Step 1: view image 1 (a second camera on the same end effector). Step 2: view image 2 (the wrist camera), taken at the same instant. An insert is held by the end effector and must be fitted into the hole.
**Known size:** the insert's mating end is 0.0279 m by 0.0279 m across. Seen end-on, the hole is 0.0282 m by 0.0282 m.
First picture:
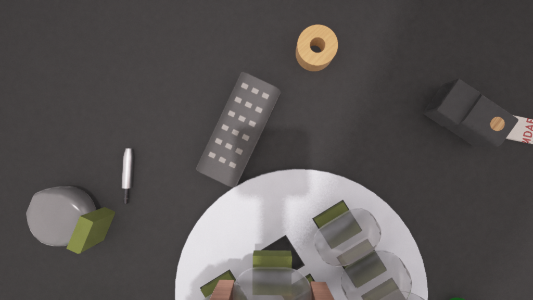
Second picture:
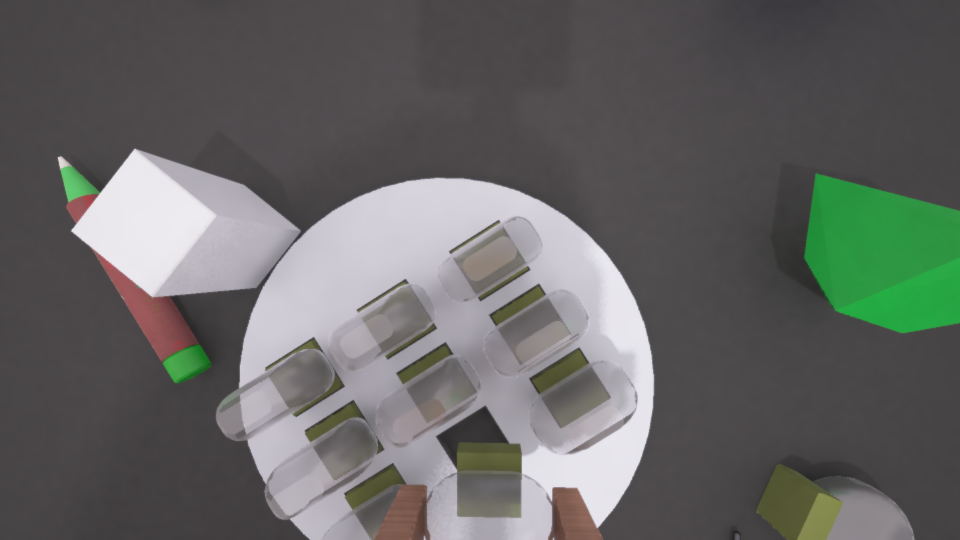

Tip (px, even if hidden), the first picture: [272, 268]
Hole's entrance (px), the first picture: [280, 259]
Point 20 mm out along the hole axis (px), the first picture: [280, 271]
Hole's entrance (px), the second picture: [476, 445]
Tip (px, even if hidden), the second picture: [489, 471]
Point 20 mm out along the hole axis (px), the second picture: [475, 465]
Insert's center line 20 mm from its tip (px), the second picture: [489, 497]
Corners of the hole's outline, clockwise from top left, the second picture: [438, 436], [485, 407], [514, 454], [467, 483]
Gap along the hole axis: 0.020 m
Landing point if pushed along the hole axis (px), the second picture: [489, 451]
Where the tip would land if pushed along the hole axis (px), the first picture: [272, 255]
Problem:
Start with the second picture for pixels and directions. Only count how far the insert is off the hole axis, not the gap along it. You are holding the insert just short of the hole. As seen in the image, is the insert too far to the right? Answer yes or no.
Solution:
Yes
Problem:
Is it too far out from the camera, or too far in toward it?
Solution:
Too far out from the camera, 3 mm.
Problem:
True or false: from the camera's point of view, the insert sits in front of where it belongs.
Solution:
False
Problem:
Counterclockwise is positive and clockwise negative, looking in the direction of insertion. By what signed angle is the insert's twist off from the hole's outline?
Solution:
-32°
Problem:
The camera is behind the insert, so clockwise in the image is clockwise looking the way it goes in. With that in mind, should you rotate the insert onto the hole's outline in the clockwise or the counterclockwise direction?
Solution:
Rotate it in the counterclockwise direction.
